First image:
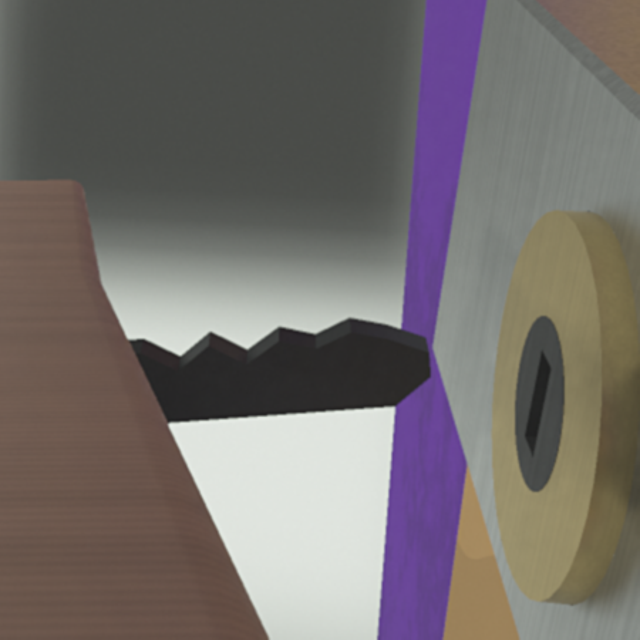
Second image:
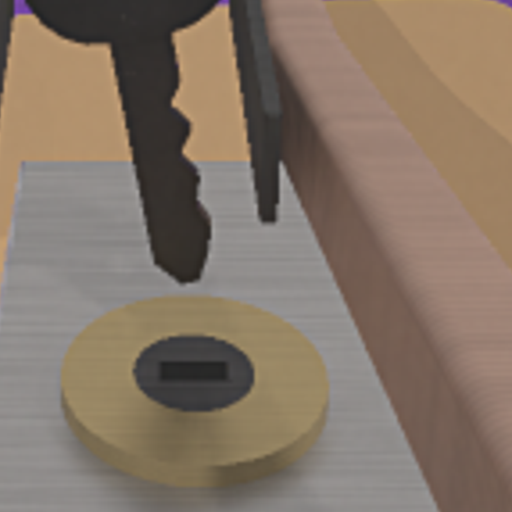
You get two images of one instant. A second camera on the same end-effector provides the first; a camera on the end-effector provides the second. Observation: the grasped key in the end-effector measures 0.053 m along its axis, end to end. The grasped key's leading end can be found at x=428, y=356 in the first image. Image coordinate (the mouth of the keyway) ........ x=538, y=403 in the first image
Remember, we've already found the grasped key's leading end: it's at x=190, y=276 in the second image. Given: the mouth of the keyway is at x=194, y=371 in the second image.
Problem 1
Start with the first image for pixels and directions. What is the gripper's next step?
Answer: Tilt the grasped key's back end 9 deg up in the image and 7 deg toward the camera, pivoting on its tip. Shift the grasped key 3 mm down in the image and 6 mm toward the camera. Then slide it straight in.

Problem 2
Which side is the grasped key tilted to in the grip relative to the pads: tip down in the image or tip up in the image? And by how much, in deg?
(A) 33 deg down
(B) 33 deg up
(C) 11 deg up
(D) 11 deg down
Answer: C
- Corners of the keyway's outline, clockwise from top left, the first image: x=542, y=349, x=552, y=368, x=533, y=457, x=525, y=435
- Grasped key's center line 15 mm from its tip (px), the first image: x=242, y=372
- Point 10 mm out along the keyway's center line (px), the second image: x=194, y=286
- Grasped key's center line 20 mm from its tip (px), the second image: x=156, y=109
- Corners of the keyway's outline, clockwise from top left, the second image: x=158, y=362, x=227, y=362, x=230, y=381, x=159, y=381
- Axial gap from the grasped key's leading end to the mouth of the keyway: 7 mm
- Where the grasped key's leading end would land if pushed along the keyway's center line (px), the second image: x=189, y=334
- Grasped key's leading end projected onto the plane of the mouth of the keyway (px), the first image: x=519, y=363
